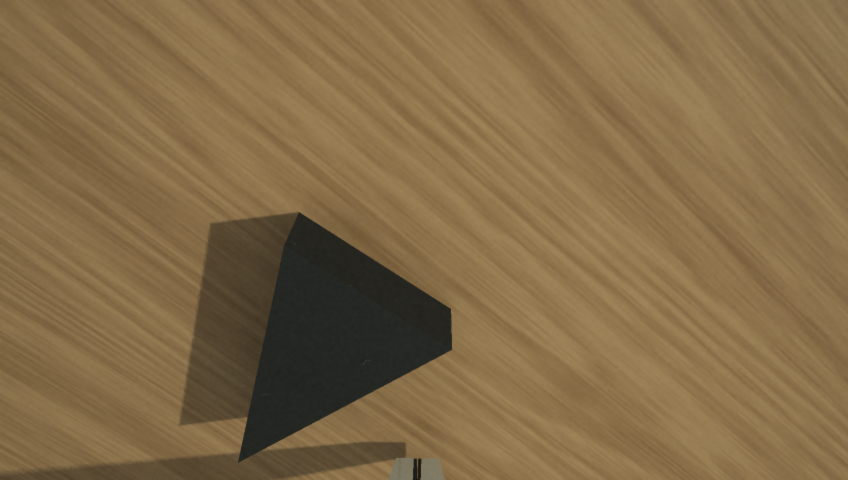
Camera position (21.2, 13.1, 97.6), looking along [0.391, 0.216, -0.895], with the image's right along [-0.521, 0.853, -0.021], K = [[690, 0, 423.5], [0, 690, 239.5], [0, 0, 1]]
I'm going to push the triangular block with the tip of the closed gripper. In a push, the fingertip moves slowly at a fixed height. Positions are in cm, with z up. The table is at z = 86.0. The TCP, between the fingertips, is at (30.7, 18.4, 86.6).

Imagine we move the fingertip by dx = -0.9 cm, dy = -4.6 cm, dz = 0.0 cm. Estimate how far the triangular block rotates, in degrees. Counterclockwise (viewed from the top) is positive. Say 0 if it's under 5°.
-50

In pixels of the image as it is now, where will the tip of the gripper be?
(236, 341)

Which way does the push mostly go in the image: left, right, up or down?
left

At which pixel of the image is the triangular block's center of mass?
(328, 337)

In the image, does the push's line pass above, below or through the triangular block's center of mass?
Below it

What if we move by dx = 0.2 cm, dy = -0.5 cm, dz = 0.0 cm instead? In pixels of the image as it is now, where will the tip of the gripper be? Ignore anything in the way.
(392, 462)
